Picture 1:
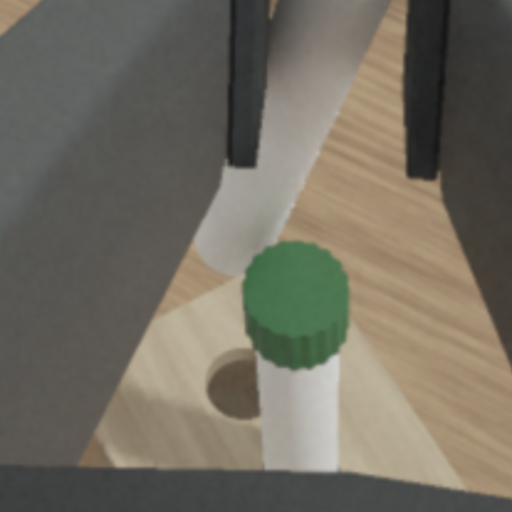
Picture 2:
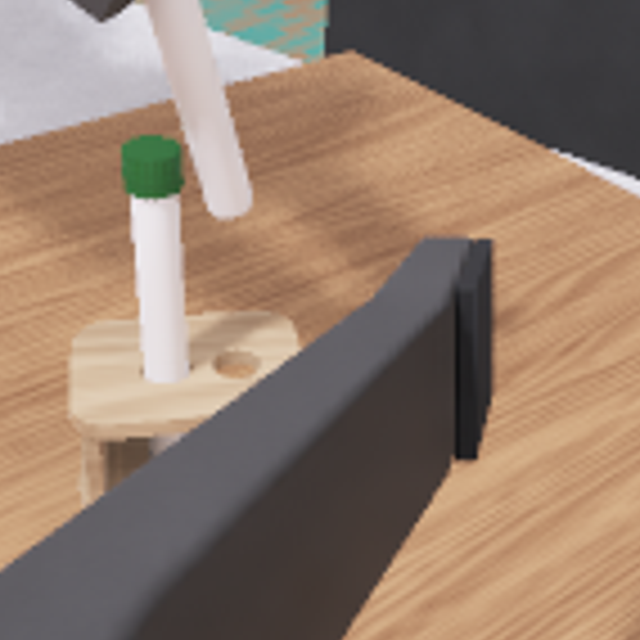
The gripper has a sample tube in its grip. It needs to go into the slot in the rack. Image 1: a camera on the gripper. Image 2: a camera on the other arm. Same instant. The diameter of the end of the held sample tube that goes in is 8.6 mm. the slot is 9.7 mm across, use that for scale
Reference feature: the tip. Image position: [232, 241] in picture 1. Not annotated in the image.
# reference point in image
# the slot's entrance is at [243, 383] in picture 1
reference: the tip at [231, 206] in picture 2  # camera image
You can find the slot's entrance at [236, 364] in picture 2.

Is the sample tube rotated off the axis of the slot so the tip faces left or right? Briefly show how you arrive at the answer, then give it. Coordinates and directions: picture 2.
Tip at [231, 206]
30 mm back along its center line: [190, 64]
If it were straight, that would be at [226, 52]
The difference has a component of 36.8 px left
At about 5.92 px/mm, that's 36.8 / 5.92 = 6.2 mm
Its top leans asin(6.2 / 30) = 12° that way, so its tip points right
Answer: right
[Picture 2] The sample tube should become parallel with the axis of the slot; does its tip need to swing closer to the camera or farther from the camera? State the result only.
closer
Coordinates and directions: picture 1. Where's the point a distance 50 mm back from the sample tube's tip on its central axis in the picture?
[320, 31]
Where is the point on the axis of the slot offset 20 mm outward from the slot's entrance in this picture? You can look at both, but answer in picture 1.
[237, 309]
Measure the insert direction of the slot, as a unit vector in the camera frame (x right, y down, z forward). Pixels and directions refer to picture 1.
[0.12, 0.62, 0.78]
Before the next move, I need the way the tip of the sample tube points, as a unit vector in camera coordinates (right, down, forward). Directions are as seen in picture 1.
[-0.06, 0.50, 0.86]
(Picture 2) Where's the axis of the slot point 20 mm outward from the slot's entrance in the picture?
[234, 279]
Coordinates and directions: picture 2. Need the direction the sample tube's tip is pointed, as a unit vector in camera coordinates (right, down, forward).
[0.14, 0.74, 0.65]
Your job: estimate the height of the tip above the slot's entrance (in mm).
36.2 mm
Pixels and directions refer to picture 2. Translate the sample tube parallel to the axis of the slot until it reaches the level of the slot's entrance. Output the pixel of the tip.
[236, 364]
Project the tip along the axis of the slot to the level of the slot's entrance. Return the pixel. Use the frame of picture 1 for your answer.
[244, 383]
